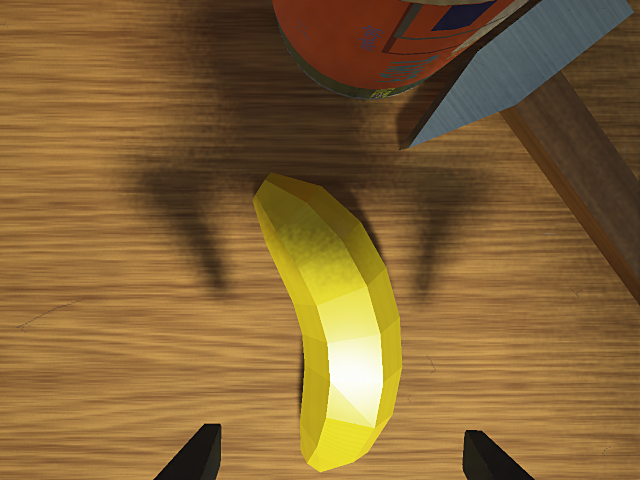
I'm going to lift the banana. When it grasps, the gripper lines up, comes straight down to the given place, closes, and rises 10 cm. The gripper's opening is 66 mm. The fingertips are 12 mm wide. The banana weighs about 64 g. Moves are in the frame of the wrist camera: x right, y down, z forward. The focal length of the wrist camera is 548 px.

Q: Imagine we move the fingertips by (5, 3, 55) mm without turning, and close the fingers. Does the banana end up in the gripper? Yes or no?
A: Yes

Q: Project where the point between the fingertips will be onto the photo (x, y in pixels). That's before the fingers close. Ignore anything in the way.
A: (348, 398)
